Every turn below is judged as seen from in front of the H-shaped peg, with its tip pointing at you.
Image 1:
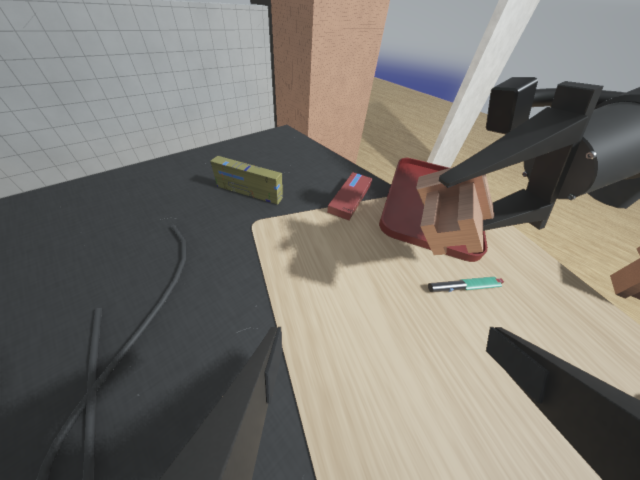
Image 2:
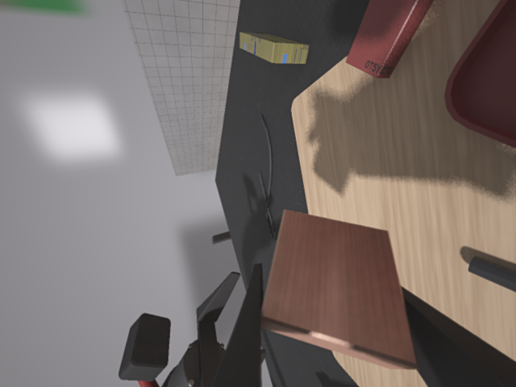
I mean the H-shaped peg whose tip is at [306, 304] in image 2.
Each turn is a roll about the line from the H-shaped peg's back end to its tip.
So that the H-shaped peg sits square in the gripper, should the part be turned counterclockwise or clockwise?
clockwise
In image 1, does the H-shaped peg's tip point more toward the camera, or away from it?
toward
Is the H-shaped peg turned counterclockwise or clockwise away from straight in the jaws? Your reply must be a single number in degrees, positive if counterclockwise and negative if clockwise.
+15
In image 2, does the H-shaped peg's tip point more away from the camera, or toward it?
away
